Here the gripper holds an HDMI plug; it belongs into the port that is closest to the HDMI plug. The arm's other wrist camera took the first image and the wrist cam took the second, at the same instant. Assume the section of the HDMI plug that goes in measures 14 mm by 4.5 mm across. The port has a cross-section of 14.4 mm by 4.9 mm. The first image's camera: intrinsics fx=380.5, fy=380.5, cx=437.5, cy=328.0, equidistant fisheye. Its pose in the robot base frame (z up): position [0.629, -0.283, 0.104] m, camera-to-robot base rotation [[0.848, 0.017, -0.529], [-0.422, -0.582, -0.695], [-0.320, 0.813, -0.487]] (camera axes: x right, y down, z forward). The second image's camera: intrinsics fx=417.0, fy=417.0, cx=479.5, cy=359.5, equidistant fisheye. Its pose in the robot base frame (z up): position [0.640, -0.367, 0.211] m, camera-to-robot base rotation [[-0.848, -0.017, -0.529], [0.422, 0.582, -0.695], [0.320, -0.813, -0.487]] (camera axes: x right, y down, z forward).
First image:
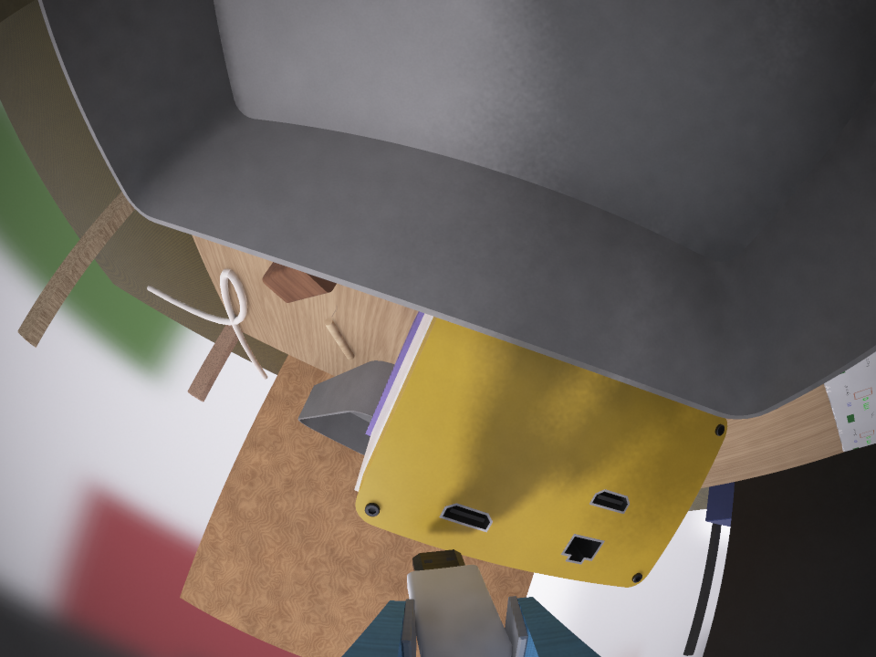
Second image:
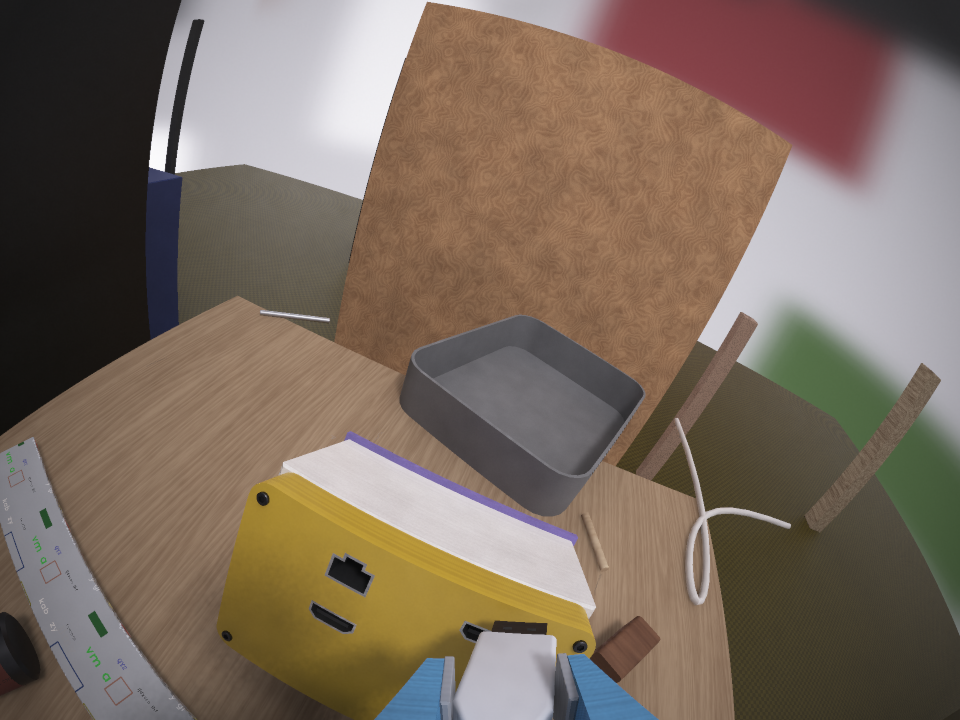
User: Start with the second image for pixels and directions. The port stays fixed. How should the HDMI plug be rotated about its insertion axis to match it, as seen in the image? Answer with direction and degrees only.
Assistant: clockwise 24 degrees
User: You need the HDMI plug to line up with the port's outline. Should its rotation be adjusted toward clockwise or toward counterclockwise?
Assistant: It should be adjusted toward clockwise.
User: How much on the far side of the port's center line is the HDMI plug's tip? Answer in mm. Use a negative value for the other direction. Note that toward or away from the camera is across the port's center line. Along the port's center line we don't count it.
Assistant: -8.9
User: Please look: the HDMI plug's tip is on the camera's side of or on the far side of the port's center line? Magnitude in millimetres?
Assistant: 8.9 mm to the camera's side
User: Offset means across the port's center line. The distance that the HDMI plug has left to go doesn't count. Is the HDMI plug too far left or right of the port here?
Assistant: right
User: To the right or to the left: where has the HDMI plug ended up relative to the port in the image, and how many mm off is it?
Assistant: To the right, 9.7 mm
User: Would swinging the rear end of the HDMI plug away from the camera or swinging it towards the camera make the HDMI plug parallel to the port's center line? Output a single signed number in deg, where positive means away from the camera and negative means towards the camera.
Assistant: 5
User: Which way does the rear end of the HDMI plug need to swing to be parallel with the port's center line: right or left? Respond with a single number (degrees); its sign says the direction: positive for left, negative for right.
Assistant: -6
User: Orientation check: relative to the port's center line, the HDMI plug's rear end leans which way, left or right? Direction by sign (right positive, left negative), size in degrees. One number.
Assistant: -6
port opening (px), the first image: (468, 516)
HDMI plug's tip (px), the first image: (436, 556)
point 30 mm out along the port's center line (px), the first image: (486, 580)
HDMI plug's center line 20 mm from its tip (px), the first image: (451, 605)
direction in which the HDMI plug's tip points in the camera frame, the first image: [-0.18, -0.13, 0.98]
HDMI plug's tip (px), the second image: (520, 628)
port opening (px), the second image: (485, 637)
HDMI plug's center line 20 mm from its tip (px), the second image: (512, 668)
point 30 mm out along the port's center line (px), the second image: (477, 705)
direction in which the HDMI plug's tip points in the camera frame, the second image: [0.18, 0.13, 0.98]
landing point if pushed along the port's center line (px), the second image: (520, 614)
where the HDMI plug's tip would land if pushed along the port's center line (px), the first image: (434, 542)
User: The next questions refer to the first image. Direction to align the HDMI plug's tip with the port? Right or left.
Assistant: right
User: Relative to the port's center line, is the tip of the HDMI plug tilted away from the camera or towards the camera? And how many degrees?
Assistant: 6° towards
